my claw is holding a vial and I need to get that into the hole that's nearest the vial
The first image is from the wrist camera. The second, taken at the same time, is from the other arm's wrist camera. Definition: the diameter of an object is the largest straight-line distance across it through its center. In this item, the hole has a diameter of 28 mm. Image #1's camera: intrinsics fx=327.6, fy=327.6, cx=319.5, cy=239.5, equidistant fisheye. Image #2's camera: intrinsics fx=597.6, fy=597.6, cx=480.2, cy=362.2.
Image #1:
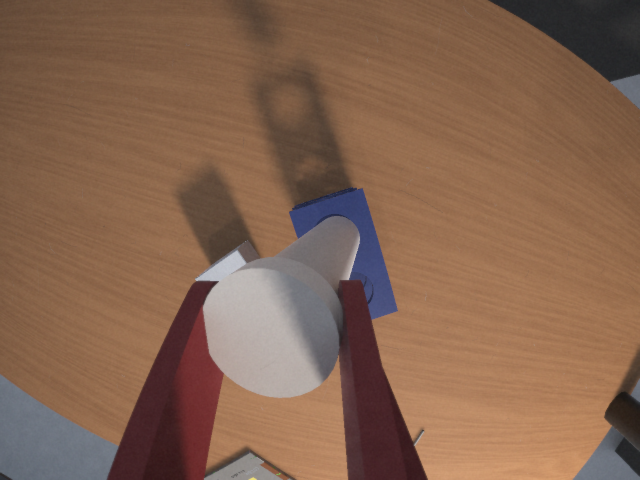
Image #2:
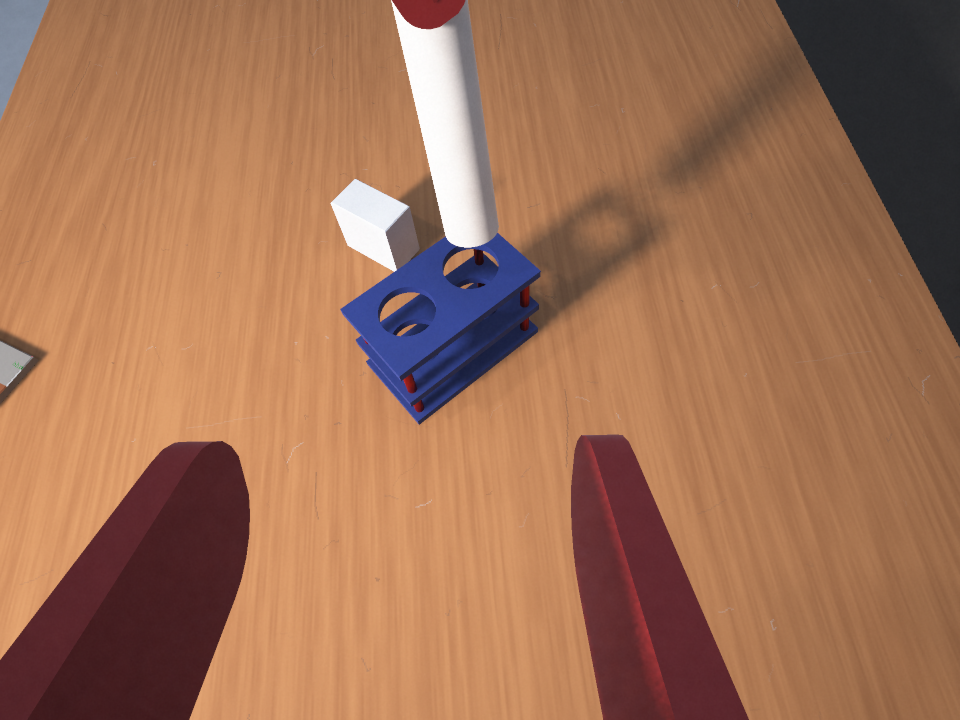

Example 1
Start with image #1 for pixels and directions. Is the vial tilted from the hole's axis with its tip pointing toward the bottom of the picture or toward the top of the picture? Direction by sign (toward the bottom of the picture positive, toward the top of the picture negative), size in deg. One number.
0
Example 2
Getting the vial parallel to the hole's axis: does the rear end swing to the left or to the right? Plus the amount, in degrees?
11° right
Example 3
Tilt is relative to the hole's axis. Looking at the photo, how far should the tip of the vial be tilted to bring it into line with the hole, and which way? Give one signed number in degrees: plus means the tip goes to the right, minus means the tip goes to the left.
-11°
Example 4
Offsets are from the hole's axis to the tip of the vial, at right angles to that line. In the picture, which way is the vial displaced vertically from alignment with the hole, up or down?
Up
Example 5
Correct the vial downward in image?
Yes
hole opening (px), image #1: [334, 235]
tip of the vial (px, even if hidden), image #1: [337, 238]
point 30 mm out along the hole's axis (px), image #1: [338, 244]
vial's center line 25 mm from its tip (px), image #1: [331, 246]
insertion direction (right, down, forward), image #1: [-0.02, -0.17, 0.98]
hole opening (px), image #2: [470, 265]
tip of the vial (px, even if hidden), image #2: [472, 230]
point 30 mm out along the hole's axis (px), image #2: [465, 225]
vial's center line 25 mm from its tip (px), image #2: [463, 184]
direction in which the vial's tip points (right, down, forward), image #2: [0.13, 0.60, 0.79]
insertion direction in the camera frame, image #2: [0.06, 0.46, 0.89]
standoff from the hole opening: 24.8 mm
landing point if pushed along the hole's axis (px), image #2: [475, 263]
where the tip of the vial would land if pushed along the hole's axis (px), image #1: [334, 231]
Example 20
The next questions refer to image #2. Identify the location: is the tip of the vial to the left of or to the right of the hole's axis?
right
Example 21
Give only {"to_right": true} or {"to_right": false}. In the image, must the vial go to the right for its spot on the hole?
{"to_right": false}
